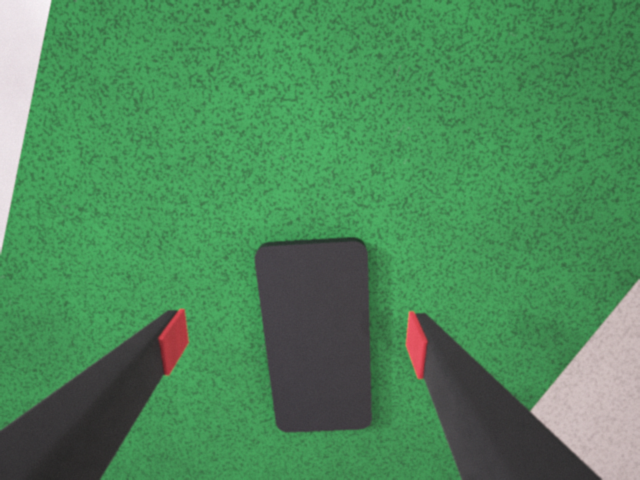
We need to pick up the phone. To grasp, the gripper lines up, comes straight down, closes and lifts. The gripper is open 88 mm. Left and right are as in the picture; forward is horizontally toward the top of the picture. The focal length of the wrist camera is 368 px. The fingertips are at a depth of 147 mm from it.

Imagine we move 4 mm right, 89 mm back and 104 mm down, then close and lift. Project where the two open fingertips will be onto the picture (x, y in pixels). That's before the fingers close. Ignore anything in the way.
(255, 353) and (373, 355)

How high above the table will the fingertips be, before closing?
16 mm

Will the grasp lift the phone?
No.

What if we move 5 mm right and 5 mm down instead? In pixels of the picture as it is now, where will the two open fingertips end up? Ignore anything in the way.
(204, 318) and (417, 321)

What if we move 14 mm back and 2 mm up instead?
(188, 358) and (404, 361)

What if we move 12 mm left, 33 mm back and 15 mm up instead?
(152, 420) and (377, 423)

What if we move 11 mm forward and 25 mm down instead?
(203, 274) and (397, 277)

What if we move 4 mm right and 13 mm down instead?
(205, 309) and (409, 312)

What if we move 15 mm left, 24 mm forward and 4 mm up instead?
(136, 275) and (374, 278)

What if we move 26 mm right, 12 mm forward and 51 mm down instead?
(269, 252) and (438, 254)
